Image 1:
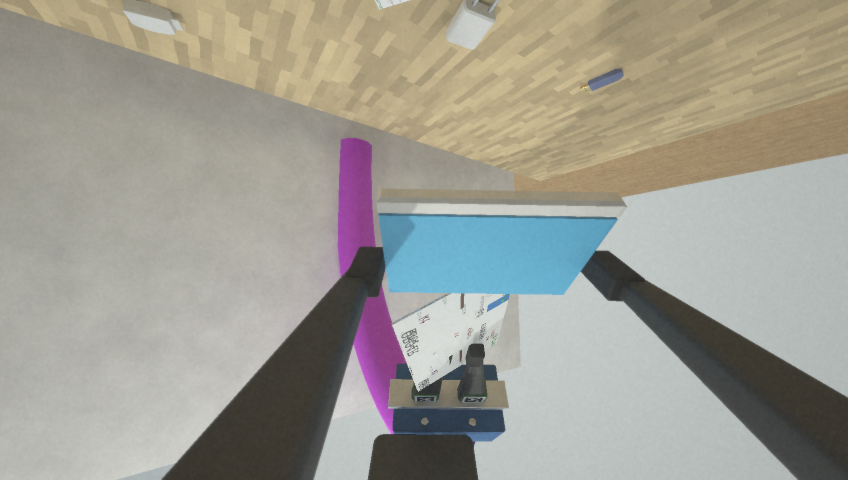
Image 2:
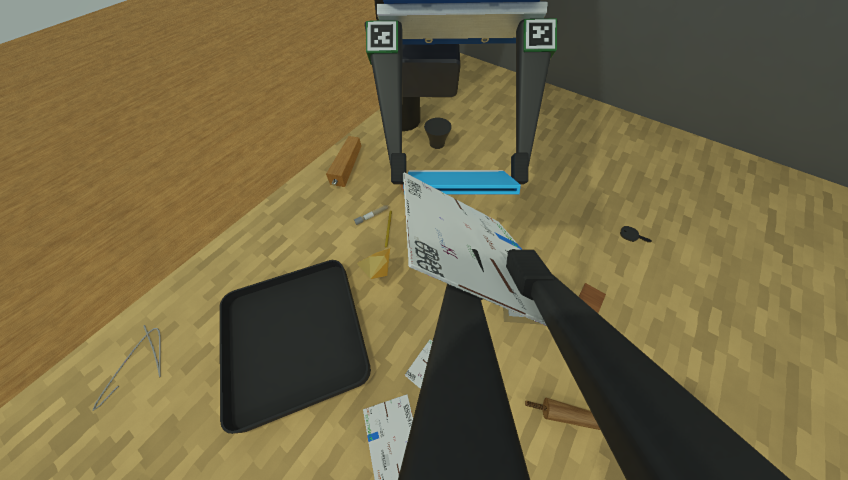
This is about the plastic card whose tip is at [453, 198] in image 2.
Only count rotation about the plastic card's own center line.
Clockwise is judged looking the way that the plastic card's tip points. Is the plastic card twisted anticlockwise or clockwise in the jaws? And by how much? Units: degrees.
29° clockwise
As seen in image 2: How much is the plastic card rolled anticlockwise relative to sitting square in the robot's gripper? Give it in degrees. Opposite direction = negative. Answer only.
-29
